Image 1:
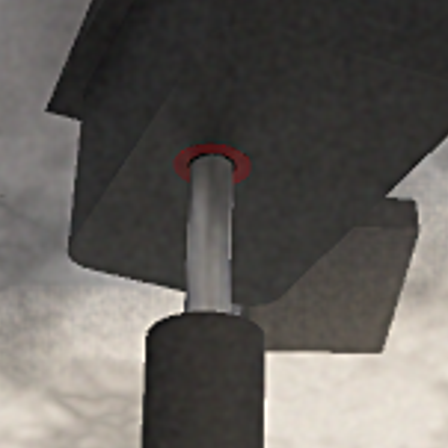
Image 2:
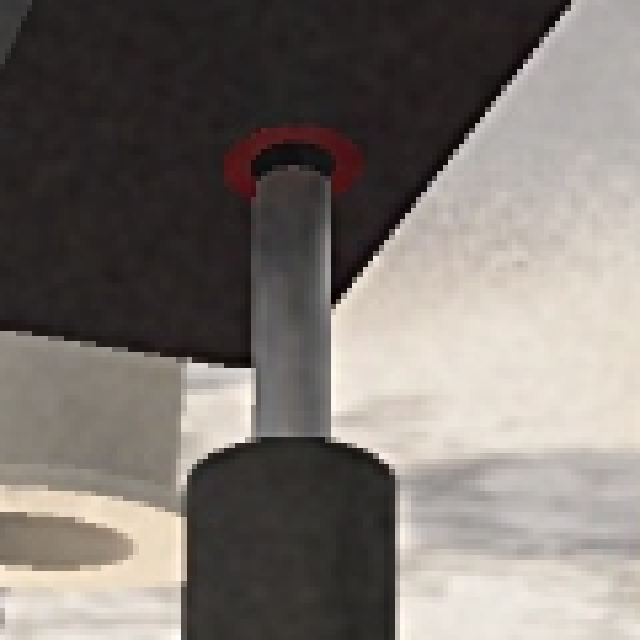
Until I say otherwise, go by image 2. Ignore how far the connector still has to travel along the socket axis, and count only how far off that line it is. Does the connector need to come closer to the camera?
Yes.

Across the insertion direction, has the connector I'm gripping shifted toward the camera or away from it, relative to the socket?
It has shifted away from the camera.

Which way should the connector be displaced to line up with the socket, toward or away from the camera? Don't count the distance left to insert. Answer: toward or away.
toward

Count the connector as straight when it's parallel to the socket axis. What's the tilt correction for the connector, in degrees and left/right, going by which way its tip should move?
2.0° left

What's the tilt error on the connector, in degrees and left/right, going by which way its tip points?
2.0° right

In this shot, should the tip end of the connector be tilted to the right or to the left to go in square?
It should be tilted to the left.
